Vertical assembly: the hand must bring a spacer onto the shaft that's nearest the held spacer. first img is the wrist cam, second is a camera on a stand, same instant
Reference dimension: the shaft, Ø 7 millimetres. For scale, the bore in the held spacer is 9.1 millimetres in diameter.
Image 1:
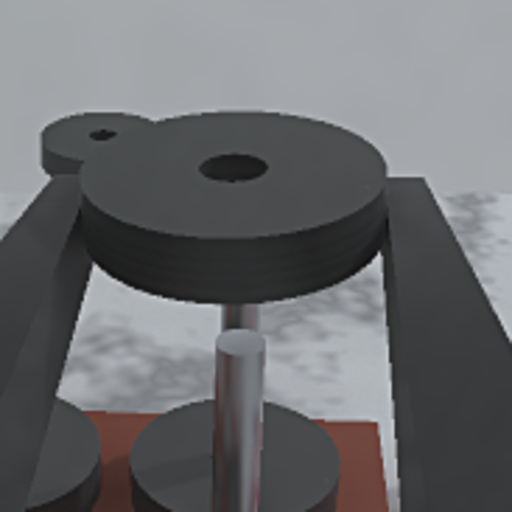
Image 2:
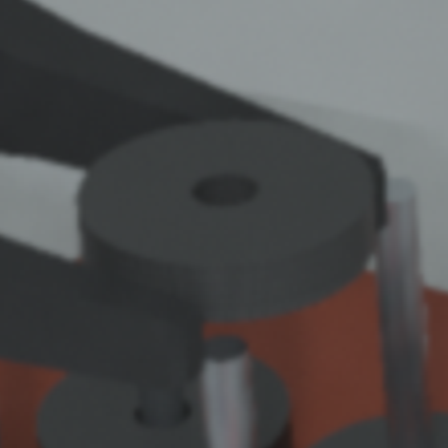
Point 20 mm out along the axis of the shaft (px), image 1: (246, 211)
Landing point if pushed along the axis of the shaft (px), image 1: (230, 335)
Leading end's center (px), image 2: (228, 247)
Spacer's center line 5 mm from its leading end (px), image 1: (233, 196)
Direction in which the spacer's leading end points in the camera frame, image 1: [0.01, 0.88, 0.47]
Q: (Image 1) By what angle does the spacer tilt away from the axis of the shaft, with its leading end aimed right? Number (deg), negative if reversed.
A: 3
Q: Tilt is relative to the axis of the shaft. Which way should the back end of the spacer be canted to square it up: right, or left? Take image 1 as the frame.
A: It should be canted right.
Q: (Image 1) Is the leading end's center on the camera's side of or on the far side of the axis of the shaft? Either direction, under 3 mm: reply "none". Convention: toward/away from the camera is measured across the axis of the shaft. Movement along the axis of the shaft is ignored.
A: none
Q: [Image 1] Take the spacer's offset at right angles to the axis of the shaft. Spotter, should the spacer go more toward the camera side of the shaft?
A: Yes
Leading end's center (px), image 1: (234, 230)
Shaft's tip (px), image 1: (240, 342)
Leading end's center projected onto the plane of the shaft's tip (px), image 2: (238, 345)
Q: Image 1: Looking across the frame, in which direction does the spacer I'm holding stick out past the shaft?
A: To the left.
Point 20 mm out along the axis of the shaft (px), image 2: (211, 228)
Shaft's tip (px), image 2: (222, 348)
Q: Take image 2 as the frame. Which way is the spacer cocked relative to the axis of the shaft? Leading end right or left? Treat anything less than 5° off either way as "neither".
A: neither
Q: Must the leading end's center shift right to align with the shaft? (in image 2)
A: No
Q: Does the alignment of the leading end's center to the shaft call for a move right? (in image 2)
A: No
